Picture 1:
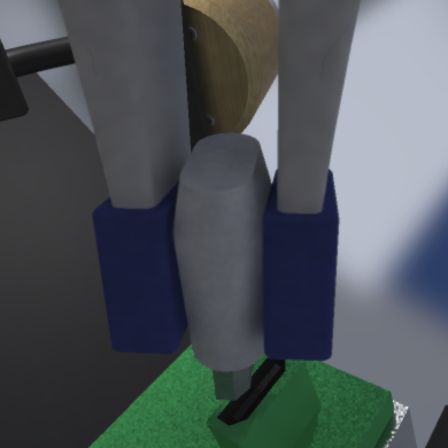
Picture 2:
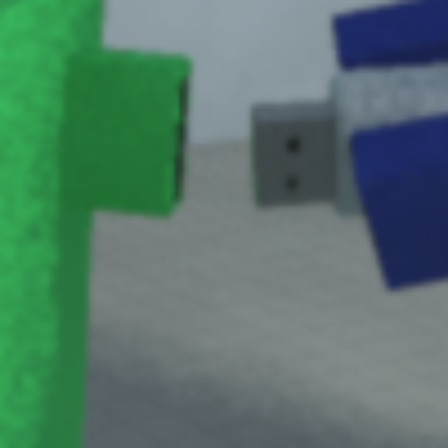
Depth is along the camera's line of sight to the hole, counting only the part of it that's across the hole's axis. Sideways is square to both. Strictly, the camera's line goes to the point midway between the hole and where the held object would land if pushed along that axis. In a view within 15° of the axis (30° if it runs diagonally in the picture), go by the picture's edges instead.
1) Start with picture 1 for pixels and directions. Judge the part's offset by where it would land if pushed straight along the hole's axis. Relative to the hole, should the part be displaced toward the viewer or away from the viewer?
Away from the viewer

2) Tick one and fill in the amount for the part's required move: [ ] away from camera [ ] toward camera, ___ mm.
Away from camera, 0.7 mm

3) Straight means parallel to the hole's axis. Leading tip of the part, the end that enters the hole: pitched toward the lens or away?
Away

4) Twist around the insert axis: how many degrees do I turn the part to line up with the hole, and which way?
34.4°, clockwise

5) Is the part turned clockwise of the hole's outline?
No.

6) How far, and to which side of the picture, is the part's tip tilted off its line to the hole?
12.8° to the left

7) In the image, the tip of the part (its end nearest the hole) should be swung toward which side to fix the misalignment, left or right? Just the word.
right
